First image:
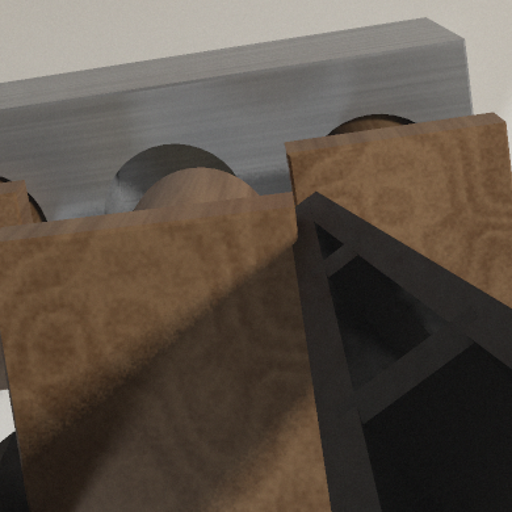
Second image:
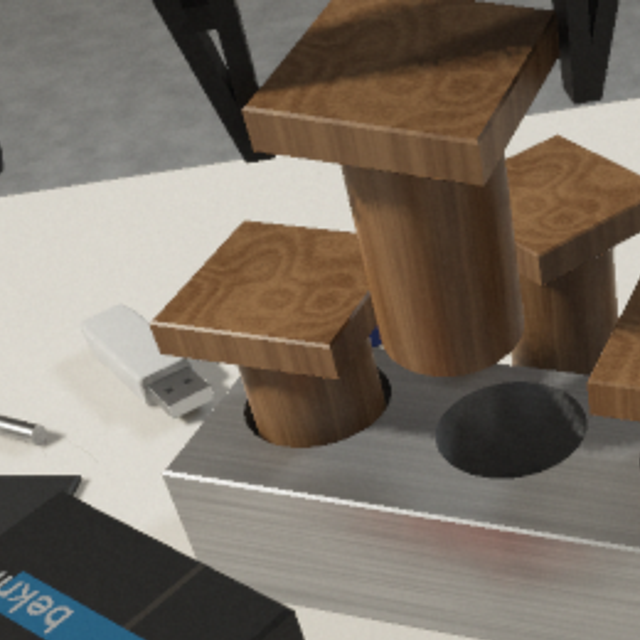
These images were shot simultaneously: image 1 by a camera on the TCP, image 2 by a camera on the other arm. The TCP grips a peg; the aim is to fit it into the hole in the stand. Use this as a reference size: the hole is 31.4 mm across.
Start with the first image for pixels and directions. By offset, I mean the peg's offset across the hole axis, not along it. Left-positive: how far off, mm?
-5.8 mm
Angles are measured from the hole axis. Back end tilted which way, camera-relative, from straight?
Toward the camera.
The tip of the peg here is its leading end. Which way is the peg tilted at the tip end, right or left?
Right
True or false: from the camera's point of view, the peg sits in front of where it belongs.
True
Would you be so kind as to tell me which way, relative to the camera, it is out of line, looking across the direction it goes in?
Toward the camera
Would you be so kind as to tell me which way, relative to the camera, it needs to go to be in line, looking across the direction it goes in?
Away from the camera
